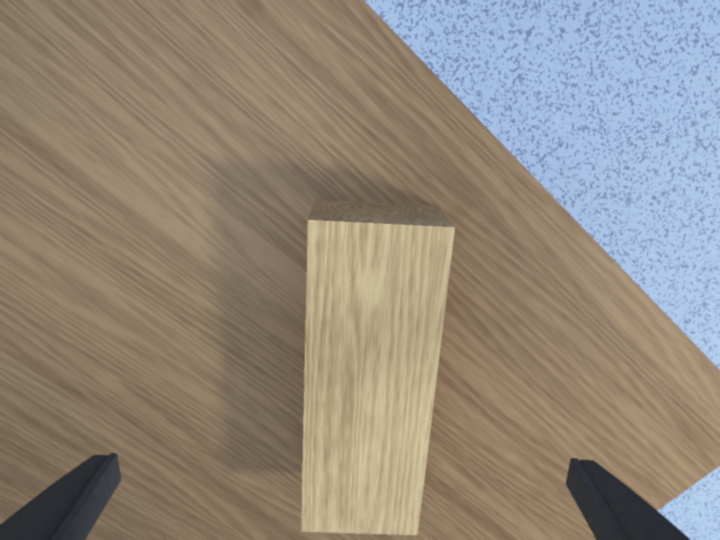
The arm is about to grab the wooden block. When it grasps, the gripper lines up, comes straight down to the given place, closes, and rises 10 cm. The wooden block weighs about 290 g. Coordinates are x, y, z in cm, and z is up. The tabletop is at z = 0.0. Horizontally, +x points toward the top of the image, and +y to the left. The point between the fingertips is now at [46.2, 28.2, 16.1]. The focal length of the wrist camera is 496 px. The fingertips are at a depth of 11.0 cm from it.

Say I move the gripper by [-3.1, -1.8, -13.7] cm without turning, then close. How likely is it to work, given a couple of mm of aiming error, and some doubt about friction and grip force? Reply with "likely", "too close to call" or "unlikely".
likely

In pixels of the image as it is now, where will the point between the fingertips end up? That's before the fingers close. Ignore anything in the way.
[385, 324]
